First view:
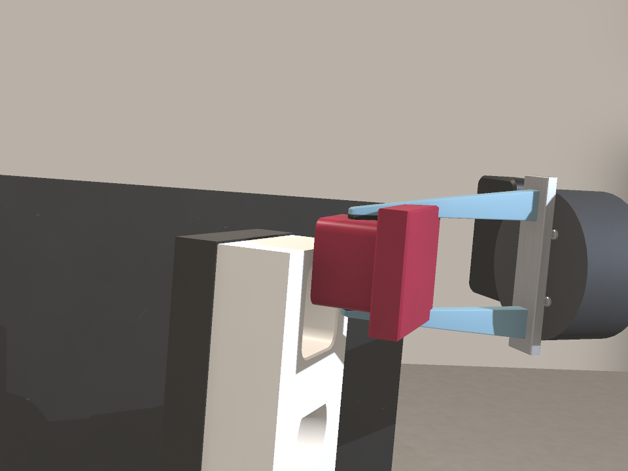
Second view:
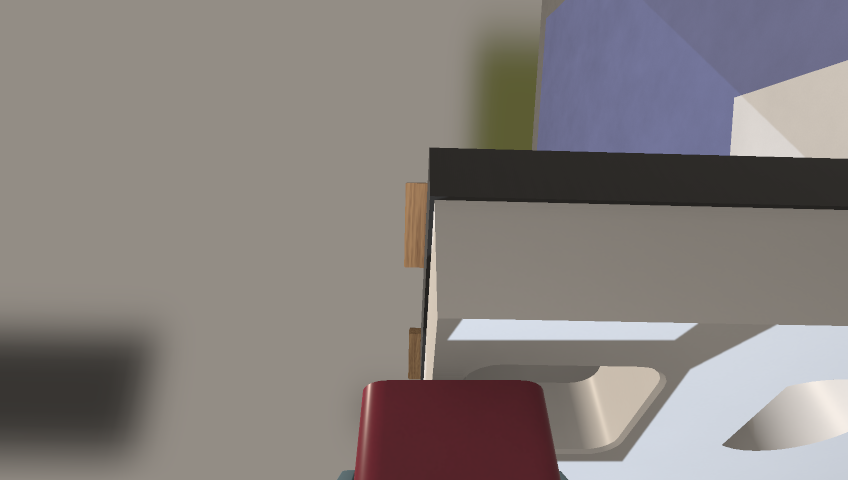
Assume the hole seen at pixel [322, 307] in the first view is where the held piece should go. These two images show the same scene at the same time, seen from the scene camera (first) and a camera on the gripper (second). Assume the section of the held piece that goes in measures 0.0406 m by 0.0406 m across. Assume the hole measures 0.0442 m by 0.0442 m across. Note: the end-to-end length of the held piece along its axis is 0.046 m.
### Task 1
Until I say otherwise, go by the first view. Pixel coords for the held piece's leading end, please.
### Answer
(328, 258)
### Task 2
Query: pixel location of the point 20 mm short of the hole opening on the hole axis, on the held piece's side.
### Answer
(361, 313)
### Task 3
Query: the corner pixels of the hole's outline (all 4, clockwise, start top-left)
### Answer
(309, 266), (342, 258), (334, 345), (301, 361)
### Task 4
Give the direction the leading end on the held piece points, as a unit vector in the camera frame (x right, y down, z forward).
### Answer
[-0.92, -0.11, 0.36]
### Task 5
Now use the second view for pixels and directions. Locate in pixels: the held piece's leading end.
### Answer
(450, 422)
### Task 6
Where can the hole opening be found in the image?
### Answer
(549, 415)
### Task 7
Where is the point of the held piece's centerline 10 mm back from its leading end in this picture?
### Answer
(452, 464)
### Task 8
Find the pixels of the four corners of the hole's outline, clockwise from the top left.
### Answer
(468, 366), (672, 369), (610, 453), (453, 451)
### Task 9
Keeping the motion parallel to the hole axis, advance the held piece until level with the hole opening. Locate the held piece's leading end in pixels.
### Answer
(450, 416)
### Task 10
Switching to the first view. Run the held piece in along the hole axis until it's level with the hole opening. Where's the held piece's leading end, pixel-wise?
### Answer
(325, 257)
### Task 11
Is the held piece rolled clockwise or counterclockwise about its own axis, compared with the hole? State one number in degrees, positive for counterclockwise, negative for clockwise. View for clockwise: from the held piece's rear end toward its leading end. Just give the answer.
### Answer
1.8
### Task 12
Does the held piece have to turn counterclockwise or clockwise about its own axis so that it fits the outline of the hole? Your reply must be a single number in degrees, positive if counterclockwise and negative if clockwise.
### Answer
-1.8
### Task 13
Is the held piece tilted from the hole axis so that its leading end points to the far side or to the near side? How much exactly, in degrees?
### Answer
0.0 degrees
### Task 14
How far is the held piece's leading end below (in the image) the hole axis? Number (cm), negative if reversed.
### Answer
-2.40
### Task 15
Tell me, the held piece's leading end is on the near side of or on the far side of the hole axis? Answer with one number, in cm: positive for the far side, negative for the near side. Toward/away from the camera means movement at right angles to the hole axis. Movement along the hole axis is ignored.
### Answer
-0.49
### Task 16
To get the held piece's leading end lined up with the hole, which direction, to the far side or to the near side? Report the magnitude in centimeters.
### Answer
0.49 cm to the far side
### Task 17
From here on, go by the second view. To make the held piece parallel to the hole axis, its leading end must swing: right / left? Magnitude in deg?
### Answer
0.0 degrees
